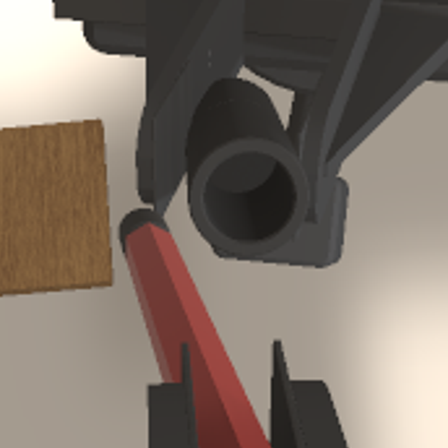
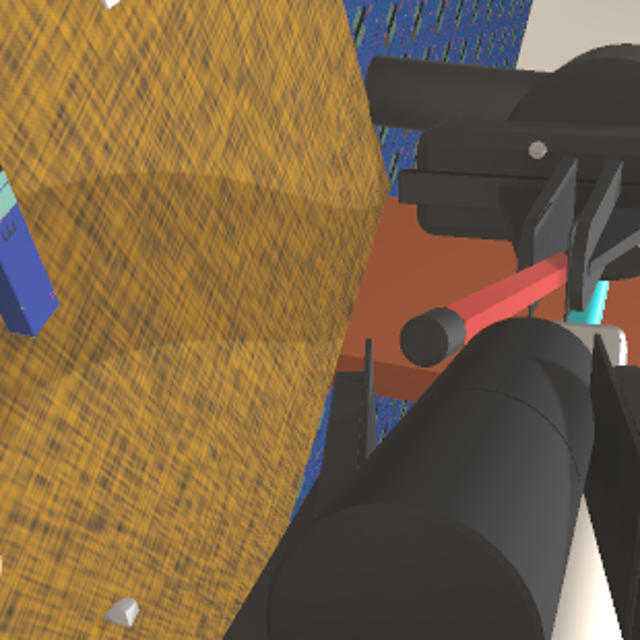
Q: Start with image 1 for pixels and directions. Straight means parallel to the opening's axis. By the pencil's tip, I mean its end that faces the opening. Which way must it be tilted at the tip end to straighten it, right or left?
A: right

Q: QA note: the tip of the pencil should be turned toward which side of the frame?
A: Right

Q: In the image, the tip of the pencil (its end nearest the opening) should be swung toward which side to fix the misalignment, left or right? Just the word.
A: right

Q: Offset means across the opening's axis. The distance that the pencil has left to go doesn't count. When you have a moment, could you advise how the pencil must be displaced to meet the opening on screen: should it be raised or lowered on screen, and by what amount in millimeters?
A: Raised, 2.4 mm

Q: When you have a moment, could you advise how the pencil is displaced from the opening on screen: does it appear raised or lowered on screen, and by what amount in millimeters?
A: Lowered, 2.4 mm

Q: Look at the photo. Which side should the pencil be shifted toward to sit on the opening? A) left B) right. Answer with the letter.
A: B

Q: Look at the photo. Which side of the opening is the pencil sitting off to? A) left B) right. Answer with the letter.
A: A

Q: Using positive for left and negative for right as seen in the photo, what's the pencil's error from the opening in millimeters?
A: +17.1 mm
